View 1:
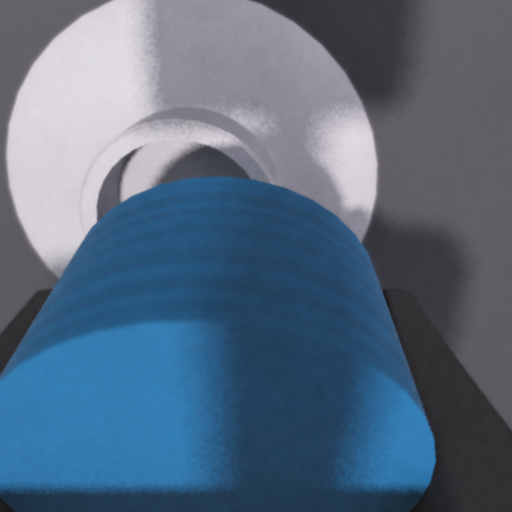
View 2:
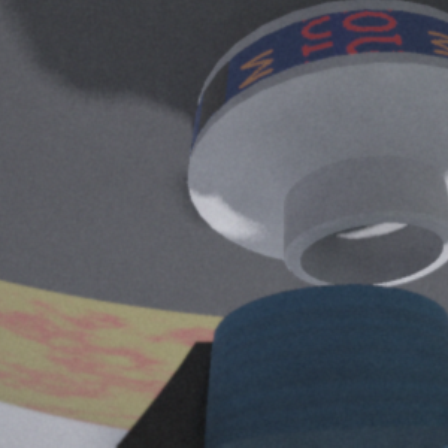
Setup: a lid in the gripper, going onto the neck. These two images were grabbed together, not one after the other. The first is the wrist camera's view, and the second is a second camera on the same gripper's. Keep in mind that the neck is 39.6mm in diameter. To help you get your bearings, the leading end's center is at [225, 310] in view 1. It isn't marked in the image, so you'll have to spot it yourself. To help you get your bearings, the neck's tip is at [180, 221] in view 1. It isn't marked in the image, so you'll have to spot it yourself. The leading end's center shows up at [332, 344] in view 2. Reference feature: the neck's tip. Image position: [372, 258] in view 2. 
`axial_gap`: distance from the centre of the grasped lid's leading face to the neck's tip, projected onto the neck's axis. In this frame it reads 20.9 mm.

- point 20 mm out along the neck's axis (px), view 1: [158, 275]
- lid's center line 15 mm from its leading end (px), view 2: [337, 414]
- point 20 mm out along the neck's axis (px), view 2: [381, 342]
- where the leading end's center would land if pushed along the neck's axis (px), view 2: [327, 251]
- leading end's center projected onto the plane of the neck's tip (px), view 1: [233, 247]
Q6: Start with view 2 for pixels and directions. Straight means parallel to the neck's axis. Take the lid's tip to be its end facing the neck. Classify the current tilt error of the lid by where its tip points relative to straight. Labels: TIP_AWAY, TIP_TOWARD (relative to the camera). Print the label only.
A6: TIP_AWAY
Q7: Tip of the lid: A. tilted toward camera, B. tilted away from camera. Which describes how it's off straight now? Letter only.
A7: B
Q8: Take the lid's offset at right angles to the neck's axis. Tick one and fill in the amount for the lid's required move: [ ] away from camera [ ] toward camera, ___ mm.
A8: Away from camera, 6.1 mm
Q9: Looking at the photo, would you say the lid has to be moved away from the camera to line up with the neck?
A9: Yes
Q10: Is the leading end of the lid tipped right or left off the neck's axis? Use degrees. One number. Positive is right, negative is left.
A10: -0.8
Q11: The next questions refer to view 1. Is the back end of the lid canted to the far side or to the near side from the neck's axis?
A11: far side
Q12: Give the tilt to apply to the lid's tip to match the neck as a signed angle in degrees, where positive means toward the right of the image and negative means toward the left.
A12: +2.3°
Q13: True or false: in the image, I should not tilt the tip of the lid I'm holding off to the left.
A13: True
